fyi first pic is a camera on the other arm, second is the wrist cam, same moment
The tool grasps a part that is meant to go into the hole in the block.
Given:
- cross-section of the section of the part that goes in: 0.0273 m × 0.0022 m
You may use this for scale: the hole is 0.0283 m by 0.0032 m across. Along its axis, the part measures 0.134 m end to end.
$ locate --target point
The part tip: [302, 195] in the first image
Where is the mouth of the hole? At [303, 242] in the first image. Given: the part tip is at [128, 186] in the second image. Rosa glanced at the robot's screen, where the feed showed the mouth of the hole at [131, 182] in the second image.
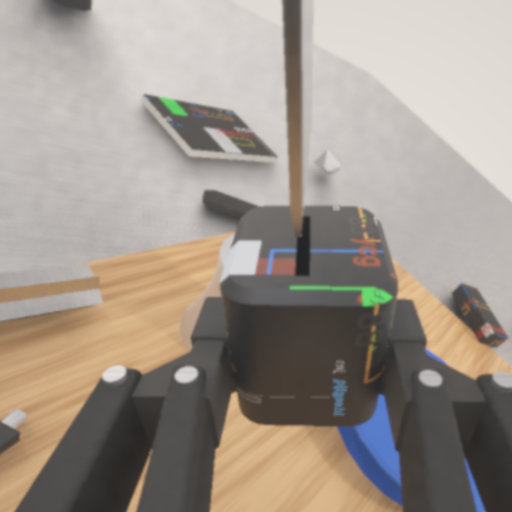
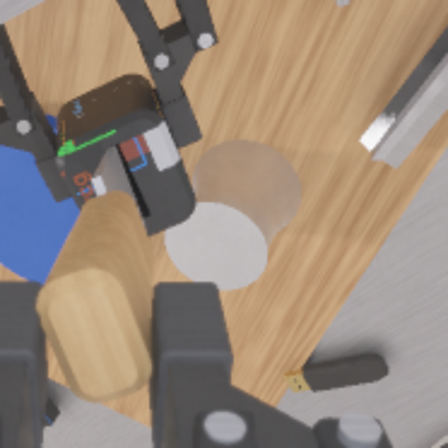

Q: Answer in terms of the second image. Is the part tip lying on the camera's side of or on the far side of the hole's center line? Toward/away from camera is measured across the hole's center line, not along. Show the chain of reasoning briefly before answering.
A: The second image: tip at [128, 186], hole at [131, 182]
The first image: tip at [302, 195], hole at [303, 242]
Let g be the gap along the axis, d the offset away from the second image's camera, and s the offset to the right in the second image
s ≈ -1.0 mm
In the second image it looks 1.0 mm out along the axis: 0.42 g + 0.91 d = 1.0
In the first image it looks 9.4 mm out along the axis: 0.88 g + 0.47 d + 0.12 s = 9.4
Solving: g = 13.6 mm, d = -5.2 mm
Answer: camera's side
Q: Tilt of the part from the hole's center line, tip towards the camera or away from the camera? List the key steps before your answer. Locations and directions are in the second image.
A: Tip at [128, 186]
50 mm back along its center line: [121, 219]
If it were straight, that would be at [144, 267]
The difference has a component of 48.3 px towards the camera
At about 3.49 px/mm, that's 48.3 / 3.49 = 13.8 mm
Its rear end leans asin(13.8 / 50) = 16° that way, so its tip points away from the camera
Answer: away
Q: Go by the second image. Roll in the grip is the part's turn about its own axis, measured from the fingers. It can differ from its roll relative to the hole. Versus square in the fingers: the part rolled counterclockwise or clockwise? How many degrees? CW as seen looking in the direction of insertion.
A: counterclockwise, 22°
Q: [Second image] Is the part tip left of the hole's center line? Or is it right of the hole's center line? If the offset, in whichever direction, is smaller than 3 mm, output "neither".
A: neither
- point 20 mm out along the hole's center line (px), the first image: [303, 153]
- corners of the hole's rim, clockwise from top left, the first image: [298, 215], [310, 215], [310, 276], [294, 276]
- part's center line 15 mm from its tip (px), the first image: [301, 123]
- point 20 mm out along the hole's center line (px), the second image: [136, 209]
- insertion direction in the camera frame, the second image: [-0.03, -0.57, 0.82]
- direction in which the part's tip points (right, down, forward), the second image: [0.09, -0.33, 0.94]
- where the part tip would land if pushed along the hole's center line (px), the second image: [125, 168]
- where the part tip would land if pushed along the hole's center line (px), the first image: [302, 253]
